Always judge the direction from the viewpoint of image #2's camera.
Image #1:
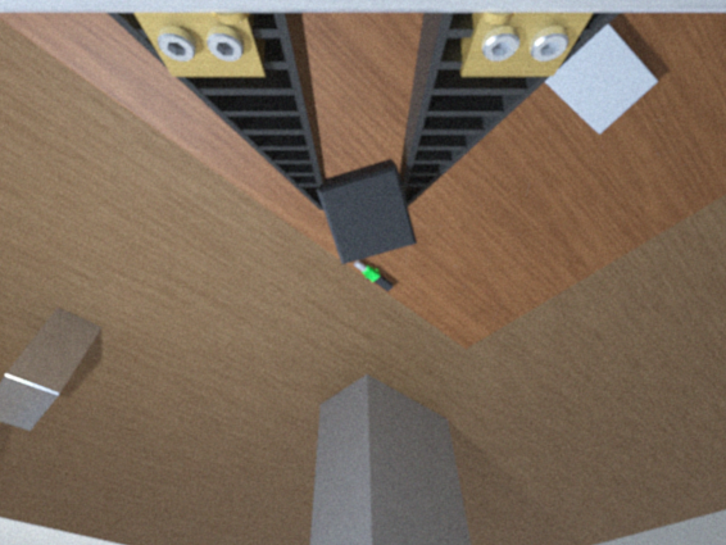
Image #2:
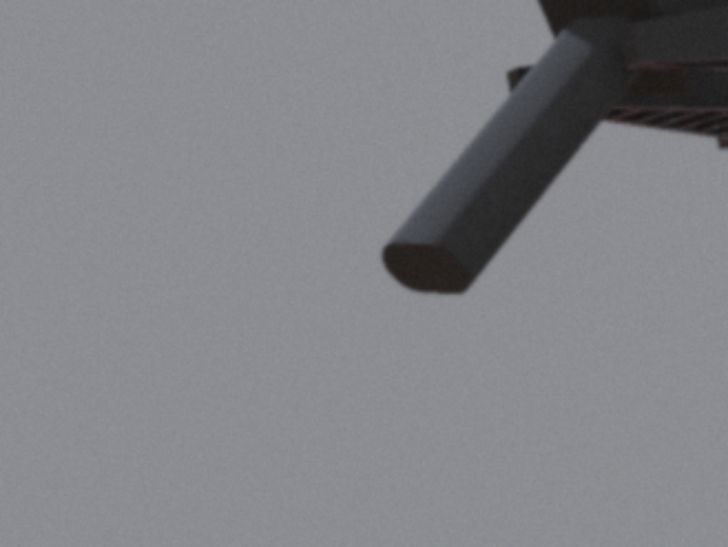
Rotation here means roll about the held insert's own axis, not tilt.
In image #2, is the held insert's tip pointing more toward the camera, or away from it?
toward
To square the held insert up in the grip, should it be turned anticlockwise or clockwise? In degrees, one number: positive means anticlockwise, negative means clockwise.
17
